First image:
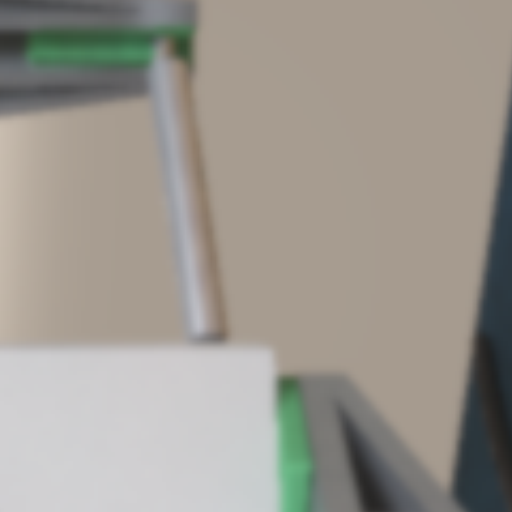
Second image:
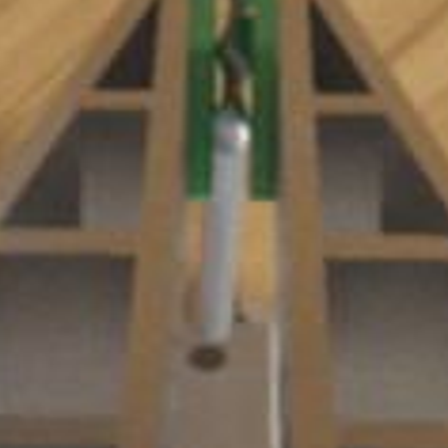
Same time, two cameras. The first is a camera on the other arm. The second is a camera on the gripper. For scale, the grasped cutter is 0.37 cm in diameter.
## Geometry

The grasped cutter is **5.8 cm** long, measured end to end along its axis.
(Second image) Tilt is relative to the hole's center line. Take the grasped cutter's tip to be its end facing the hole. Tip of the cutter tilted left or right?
Left

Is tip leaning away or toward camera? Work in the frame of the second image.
away

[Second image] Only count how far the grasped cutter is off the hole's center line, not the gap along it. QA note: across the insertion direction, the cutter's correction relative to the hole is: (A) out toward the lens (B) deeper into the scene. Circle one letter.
A

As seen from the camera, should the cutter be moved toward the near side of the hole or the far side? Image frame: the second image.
near
